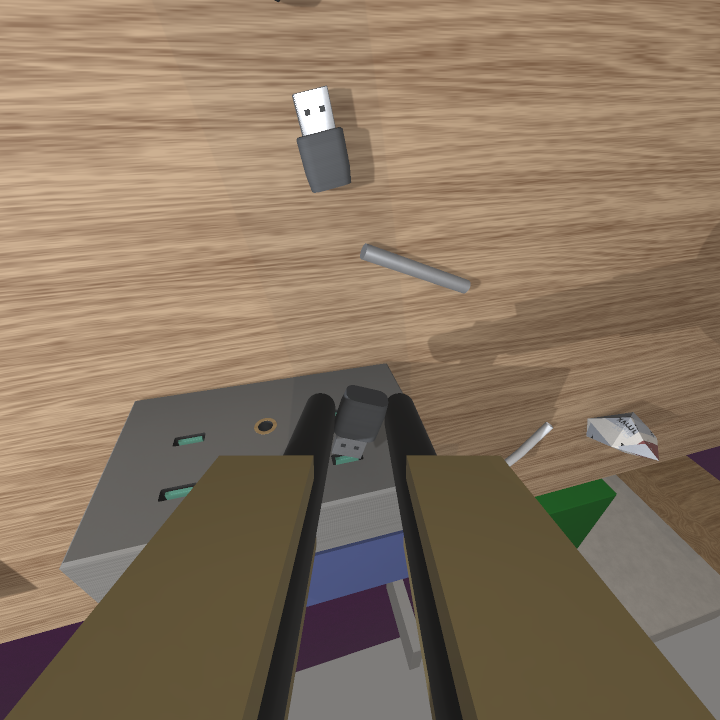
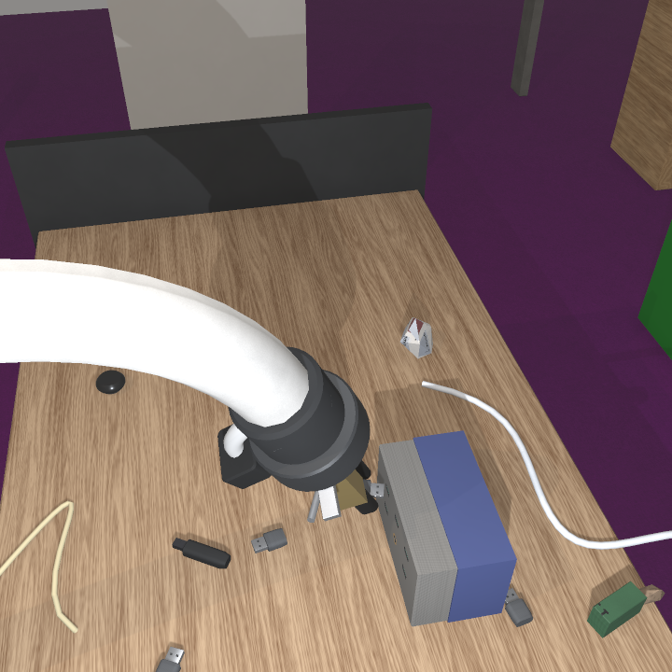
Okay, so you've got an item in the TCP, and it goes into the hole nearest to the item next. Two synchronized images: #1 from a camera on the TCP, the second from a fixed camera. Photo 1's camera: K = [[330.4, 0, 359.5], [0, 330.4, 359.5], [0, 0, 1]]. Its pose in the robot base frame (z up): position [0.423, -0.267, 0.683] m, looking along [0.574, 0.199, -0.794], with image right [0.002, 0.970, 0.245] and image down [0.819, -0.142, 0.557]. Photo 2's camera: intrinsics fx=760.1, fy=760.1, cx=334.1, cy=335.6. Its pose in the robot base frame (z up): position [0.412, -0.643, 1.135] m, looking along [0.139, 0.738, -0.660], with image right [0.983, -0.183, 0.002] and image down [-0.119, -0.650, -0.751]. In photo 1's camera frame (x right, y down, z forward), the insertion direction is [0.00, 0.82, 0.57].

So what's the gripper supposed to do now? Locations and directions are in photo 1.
Tilt the item's back end 16° to the left and 2° nearer to the camera, pivoting on its leading end. Roll it 14° anticlockwise, as seen from its back end. Then push it straight in.

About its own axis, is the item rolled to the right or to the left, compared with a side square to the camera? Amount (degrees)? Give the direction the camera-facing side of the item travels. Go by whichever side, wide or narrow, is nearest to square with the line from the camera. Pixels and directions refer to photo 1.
Right, 14°
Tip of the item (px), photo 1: (346, 452)
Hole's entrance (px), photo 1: (347, 457)
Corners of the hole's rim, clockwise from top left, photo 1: (330, 455), (360, 449), (364, 459), (333, 465)
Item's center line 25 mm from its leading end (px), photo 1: (363, 405)
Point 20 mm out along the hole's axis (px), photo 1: (346, 422)
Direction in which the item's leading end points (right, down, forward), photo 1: [-0.27, 0.82, 0.50]
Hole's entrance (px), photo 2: (387, 490)
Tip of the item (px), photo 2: (383, 491)
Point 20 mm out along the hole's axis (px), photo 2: (365, 493)
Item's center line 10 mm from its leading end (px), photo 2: (372, 490)
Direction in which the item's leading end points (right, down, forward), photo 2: [0.99, 0.08, -0.07]
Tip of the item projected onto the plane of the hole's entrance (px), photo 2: (387, 490)
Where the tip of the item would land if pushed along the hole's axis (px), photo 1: (346, 457)
